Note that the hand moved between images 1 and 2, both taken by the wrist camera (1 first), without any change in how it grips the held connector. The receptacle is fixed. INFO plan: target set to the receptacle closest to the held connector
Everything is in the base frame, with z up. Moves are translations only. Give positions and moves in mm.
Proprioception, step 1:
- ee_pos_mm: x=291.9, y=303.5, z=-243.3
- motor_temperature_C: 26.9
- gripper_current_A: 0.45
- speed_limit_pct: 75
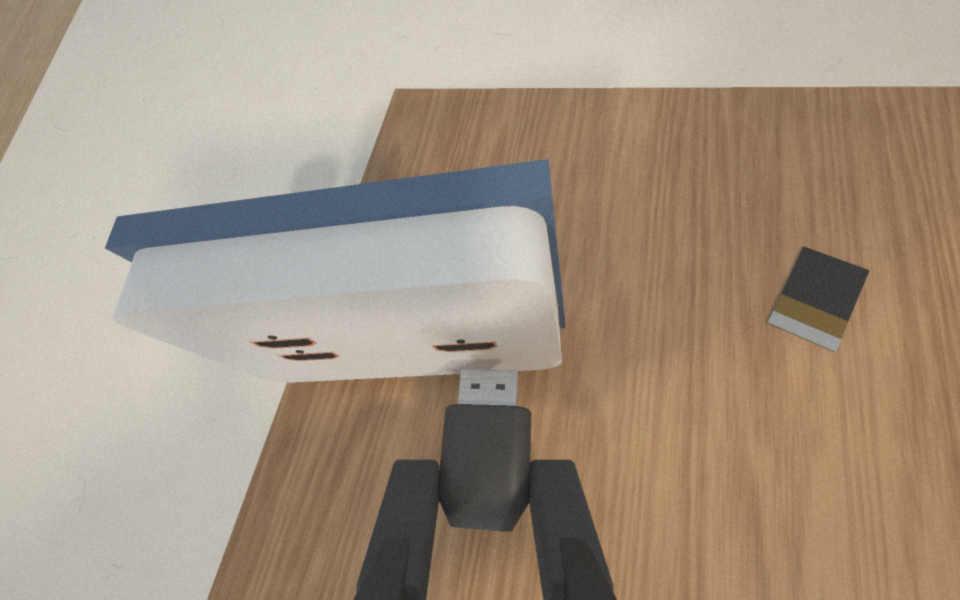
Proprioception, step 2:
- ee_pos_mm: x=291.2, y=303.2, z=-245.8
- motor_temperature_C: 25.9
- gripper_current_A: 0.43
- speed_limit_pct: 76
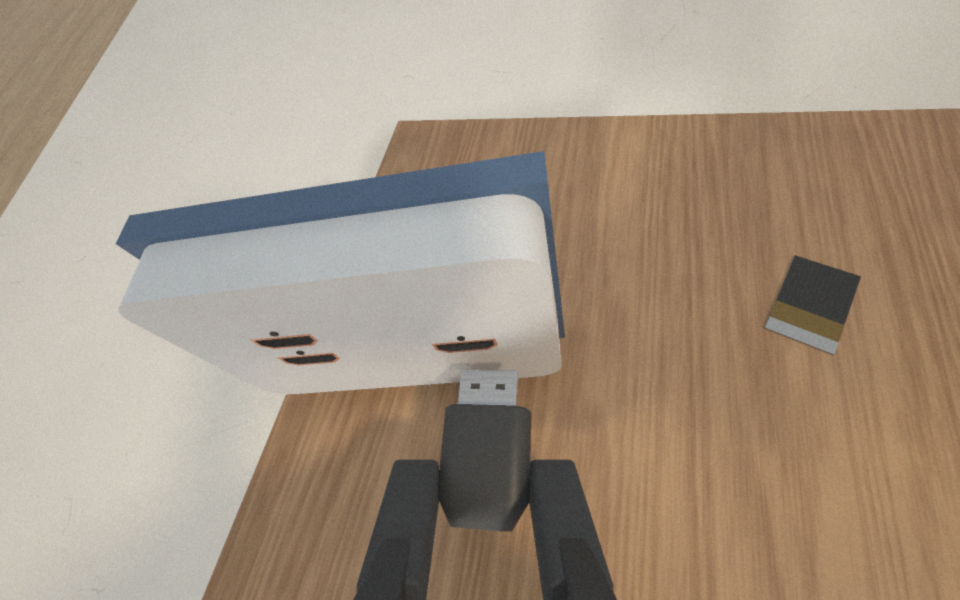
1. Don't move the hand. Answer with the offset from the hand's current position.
x=0.0, y=0.0, z=0.0
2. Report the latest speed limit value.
76%
